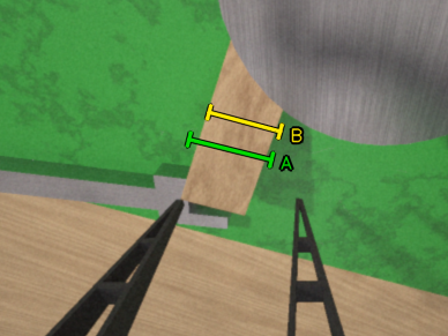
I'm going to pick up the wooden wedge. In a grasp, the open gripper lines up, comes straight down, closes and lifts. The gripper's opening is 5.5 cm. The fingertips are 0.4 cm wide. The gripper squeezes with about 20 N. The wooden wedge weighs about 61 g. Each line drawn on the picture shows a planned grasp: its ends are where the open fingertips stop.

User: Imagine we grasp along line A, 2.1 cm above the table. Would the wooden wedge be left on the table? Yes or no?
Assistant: No
